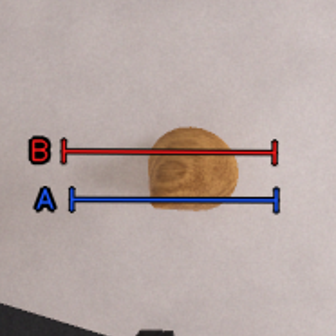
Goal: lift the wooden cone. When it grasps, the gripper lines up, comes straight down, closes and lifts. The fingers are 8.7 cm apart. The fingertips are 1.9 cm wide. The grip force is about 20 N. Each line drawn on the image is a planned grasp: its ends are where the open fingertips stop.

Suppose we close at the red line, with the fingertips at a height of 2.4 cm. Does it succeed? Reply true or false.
false
